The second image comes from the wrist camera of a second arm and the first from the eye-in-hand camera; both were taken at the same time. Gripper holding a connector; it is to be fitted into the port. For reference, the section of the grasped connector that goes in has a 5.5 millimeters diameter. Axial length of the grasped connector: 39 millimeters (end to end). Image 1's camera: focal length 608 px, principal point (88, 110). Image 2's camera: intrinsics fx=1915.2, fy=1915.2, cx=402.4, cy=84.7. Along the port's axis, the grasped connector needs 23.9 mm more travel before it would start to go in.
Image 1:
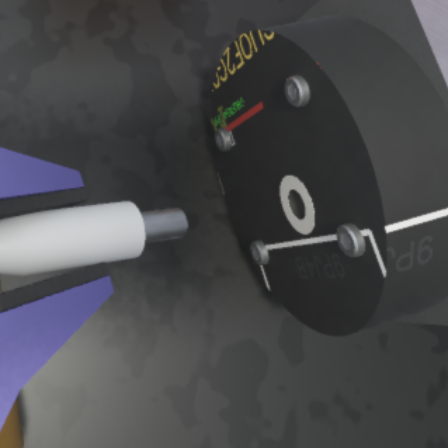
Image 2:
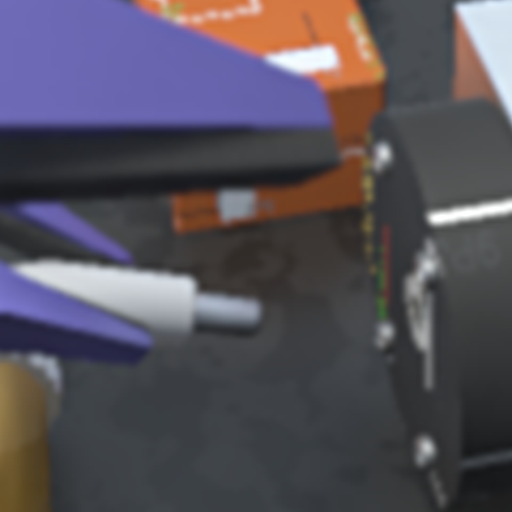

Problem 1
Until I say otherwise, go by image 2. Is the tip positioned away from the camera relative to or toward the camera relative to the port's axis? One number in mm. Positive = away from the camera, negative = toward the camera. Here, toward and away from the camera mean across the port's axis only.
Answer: 0.4
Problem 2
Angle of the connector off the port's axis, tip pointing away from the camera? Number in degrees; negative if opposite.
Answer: 8
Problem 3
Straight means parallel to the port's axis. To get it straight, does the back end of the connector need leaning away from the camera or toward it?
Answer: Away from the camera
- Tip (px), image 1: (182, 222)
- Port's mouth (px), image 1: (296, 204)
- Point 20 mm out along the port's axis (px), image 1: (202, 230)
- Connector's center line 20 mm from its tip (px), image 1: (84, 235)
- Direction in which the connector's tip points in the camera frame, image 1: [0.90, -0.03, 0.44]
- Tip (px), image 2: (258, 320)
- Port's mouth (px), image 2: (417, 312)
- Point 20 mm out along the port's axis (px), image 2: (287, 334)
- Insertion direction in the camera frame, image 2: [0.97, -0.15, 0.20]
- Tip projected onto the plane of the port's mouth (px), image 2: (413, 293)
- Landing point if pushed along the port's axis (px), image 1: (297, 191)
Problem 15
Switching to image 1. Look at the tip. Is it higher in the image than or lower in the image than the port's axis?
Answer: Higher
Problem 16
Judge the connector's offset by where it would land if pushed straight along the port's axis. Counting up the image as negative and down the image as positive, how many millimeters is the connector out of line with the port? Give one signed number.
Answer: -2.3 mm
